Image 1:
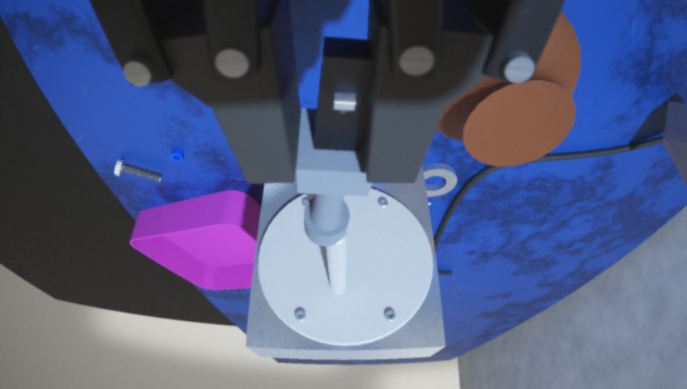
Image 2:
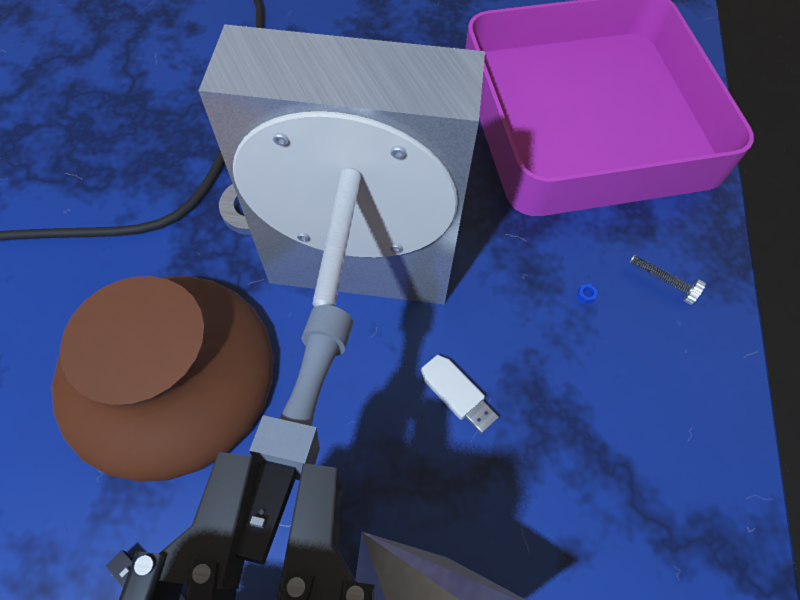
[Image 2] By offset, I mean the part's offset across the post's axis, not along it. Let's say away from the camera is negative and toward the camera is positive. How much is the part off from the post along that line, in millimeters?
-0.6 mm
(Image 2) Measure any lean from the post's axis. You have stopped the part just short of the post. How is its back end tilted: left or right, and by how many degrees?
Left, 7°
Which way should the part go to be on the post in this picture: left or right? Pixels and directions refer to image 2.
left
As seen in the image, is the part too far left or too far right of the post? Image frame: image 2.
Too far right
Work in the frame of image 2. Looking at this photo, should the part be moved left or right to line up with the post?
It should be moved left.
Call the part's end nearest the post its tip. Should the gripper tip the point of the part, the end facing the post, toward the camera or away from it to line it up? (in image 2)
Toward the camera
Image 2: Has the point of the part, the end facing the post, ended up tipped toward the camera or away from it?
Away from it
